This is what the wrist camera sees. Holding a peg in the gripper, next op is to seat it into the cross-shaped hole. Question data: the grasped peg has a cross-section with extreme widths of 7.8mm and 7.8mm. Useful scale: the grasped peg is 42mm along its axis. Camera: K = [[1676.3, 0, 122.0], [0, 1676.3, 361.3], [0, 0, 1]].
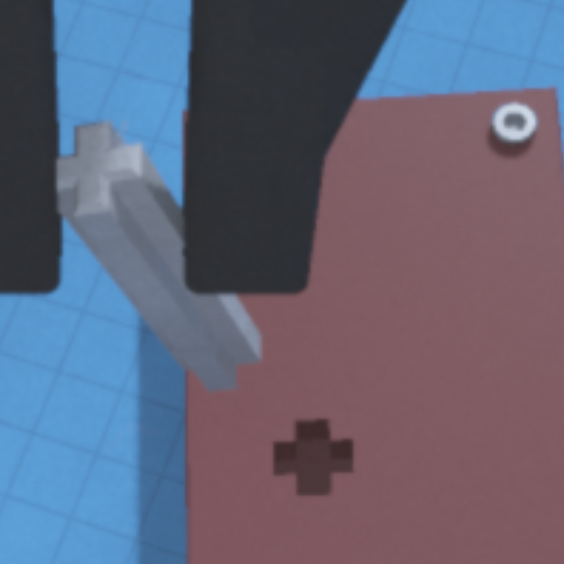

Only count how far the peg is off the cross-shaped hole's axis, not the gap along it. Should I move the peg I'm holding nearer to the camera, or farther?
I should move it nearer.
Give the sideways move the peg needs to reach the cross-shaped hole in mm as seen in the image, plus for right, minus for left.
+8 mm
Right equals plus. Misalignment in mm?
-8 mm
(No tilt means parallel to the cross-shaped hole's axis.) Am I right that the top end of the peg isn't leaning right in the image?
Yes
